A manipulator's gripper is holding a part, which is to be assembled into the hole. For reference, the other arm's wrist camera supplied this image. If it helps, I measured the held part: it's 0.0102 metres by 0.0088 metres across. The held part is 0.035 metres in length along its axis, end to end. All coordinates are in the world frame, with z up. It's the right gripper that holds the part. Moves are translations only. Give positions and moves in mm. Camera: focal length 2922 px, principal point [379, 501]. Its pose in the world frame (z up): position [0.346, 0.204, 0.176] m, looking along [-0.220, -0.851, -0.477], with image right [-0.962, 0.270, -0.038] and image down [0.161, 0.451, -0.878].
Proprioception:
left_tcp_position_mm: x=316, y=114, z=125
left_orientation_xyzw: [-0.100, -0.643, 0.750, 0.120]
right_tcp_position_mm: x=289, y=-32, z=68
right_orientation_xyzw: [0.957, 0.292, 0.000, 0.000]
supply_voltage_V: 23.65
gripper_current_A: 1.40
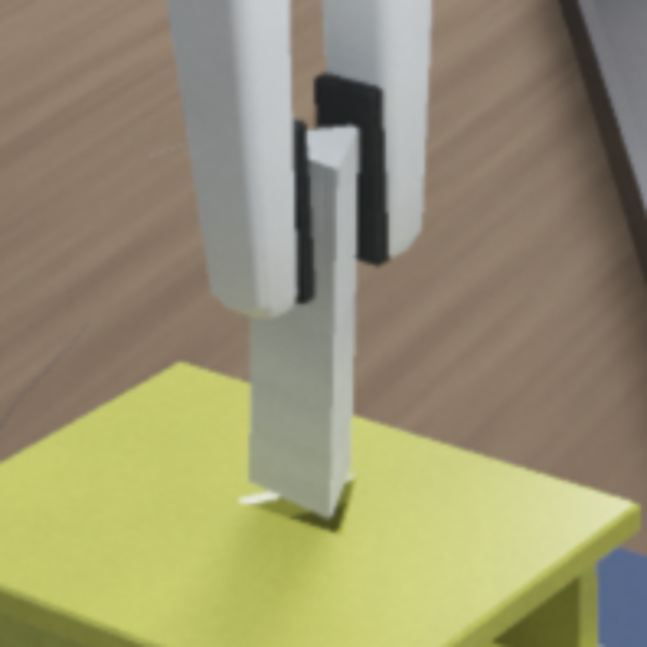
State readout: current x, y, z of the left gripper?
x=316, y=114, z=125

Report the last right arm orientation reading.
[0.957, 0.292, 0.000, 0.000]

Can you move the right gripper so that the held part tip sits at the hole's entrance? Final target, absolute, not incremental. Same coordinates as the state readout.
x=289, y=-32, z=67
